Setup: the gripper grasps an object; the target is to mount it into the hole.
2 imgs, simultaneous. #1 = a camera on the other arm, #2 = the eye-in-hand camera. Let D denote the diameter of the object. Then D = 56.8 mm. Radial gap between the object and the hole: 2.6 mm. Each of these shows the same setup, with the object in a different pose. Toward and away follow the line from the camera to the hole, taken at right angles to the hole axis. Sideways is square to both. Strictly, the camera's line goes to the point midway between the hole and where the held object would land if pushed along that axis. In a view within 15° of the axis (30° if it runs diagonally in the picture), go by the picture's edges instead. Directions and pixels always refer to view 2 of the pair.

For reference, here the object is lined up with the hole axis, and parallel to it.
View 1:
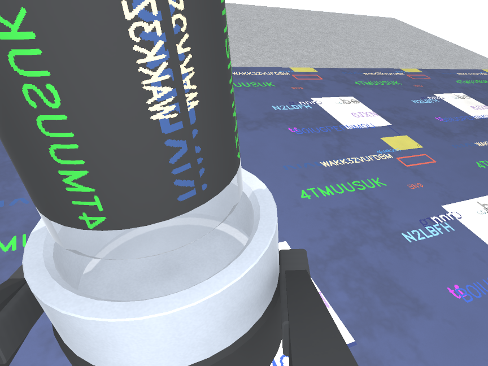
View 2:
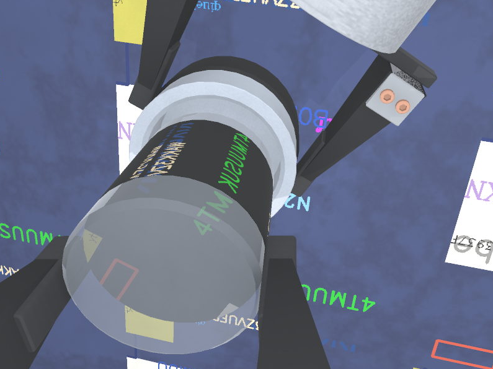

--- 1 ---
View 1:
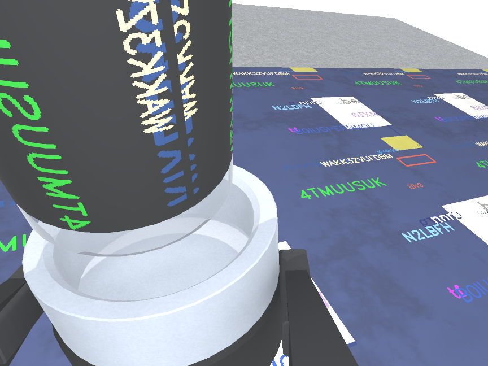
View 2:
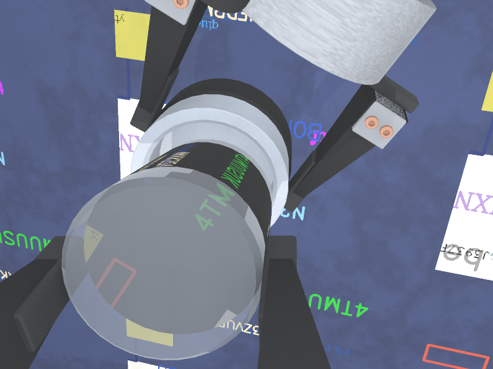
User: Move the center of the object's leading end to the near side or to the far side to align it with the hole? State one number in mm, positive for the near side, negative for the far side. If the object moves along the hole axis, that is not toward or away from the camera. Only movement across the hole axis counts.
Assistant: -1.4

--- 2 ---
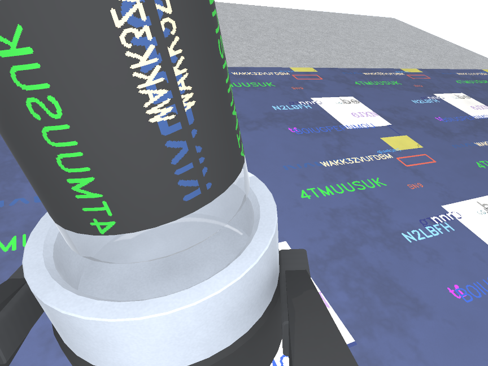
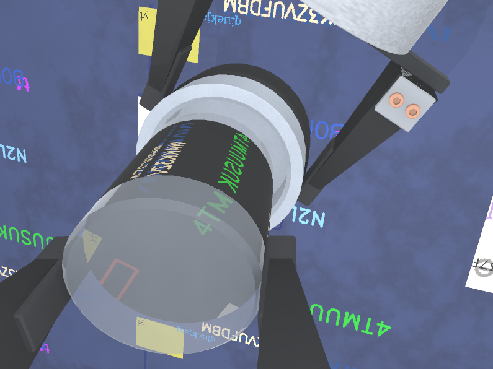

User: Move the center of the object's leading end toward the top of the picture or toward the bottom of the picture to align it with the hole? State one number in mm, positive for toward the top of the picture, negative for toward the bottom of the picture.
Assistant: -0.1
